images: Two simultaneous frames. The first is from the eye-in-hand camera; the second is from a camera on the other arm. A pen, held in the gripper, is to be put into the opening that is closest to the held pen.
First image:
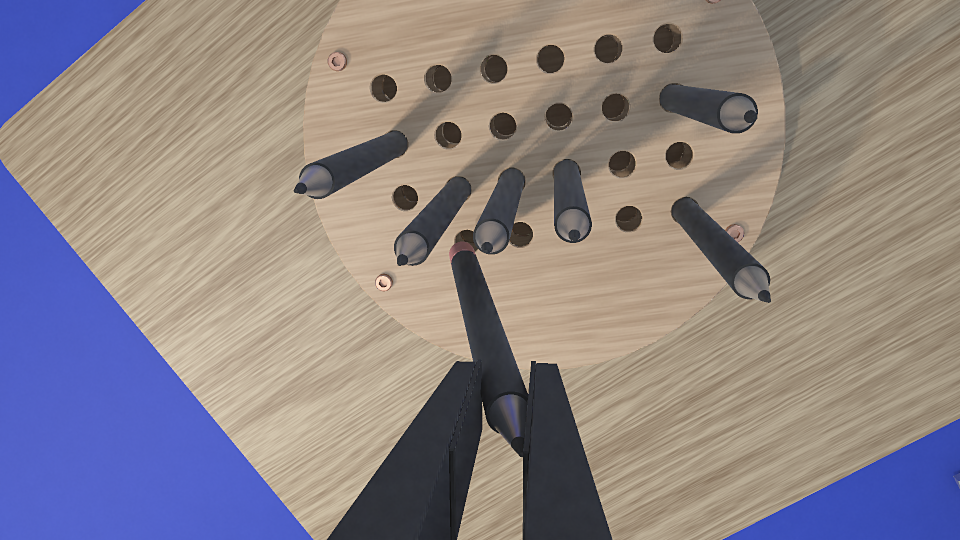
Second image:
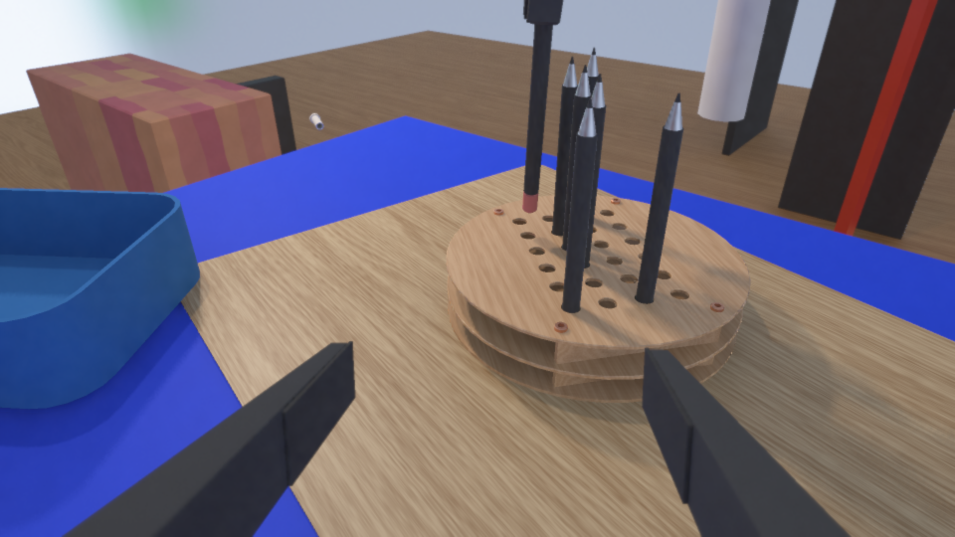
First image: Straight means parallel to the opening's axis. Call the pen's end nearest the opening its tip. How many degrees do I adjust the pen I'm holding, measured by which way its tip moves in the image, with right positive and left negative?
11°
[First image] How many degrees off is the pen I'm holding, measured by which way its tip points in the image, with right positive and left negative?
-11°
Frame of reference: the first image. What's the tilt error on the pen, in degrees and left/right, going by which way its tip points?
11° left
